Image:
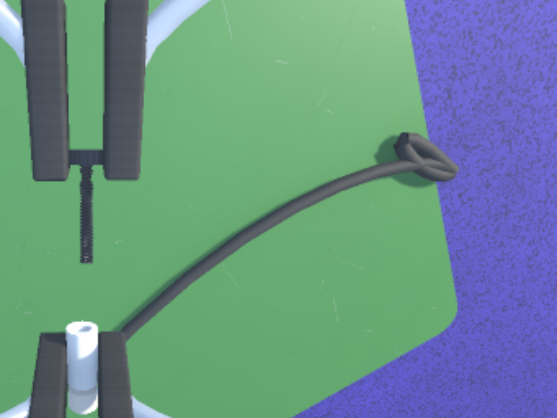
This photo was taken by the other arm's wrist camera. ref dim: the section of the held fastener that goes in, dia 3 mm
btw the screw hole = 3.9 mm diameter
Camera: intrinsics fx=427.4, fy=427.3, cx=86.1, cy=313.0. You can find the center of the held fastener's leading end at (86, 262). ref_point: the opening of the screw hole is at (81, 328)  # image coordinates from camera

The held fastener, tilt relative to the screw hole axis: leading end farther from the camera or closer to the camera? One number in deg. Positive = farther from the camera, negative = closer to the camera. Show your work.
If it were straight, the held fastener would be seen about 72° from end-on
It's seen about 76° from end-on
Its tail end leans 76 - 72 = 4° farther from the camera, so its leading end points closer to the camera
So: -4

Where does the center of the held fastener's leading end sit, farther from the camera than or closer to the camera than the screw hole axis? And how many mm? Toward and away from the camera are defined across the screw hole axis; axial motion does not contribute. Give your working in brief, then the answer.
Leading end at (86, 262), screw hole at (81, 328)
Gap along the axis ≈ 16.7 mm
Pushed straight in, it lands at (87, 330)
Its miss has a component of 2.0 px closer to the camera
Scale that way ≈ 1.92 px/mm
Offset = 2.0 / 1.92 = 1.0 mm
So: closer, 1.0 mm
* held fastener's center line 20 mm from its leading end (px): (86, 166)
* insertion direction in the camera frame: [0.01, 0.91, 0.42]
